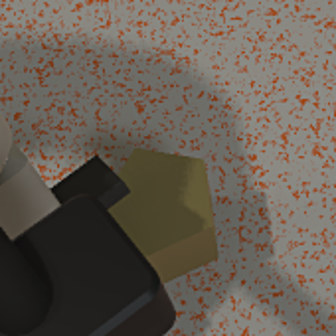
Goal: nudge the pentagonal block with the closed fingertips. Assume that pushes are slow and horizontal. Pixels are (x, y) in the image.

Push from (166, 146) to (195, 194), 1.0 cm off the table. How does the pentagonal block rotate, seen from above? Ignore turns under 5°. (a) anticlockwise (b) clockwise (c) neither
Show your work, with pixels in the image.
In the image, it goes mostly down.
The center of mass is at (164, 216). Projected to the push's height, it's at (167, 225).
The push's line passes right of the center of mass.
Pushing down, right of the center of mass, turns it clockwise.
Answer: b
